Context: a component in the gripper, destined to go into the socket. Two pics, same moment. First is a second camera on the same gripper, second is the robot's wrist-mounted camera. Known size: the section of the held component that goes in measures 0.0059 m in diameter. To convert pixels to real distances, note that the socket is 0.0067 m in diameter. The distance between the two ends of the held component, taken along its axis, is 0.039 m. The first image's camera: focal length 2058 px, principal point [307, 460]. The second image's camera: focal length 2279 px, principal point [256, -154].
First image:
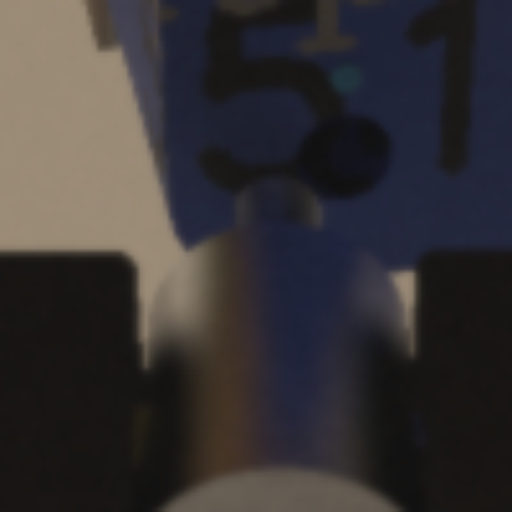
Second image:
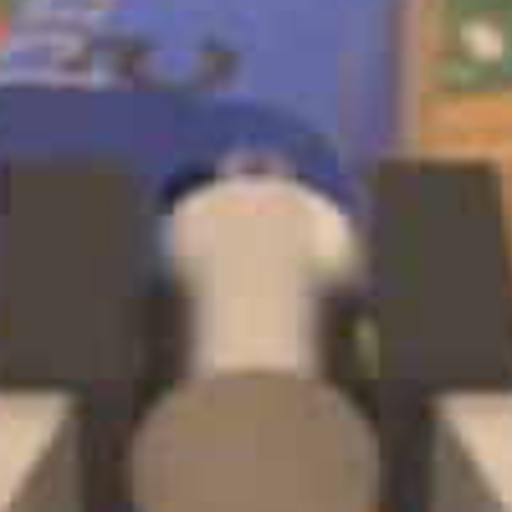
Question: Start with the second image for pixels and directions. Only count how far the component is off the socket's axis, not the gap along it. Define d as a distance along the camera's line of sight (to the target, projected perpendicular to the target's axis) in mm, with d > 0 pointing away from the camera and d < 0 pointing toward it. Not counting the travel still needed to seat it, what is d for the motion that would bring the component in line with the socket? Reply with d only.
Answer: 5
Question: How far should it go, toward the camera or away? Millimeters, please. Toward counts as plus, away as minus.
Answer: -5 mm
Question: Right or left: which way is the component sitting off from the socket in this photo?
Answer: right
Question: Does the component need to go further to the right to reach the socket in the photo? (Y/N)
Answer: N
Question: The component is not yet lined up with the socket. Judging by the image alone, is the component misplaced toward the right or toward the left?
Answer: Toward the right
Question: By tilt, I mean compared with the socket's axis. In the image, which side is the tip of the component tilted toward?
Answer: Left
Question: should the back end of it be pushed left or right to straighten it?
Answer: left
